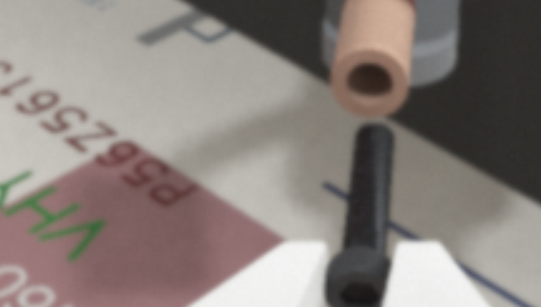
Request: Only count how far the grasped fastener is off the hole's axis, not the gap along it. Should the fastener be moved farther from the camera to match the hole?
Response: No
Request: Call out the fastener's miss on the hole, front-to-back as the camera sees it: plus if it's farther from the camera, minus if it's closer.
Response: +6 mm
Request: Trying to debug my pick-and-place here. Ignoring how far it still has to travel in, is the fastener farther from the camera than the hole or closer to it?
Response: Farther
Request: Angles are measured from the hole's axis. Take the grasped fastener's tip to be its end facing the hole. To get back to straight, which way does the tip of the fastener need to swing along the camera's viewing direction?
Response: Away from the camera
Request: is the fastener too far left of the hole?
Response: no
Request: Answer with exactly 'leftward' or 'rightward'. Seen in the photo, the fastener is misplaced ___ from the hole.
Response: rightward
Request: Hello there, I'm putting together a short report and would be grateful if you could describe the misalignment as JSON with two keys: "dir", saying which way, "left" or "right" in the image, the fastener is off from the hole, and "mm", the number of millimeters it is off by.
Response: {"dir": "right", "mm": 1}
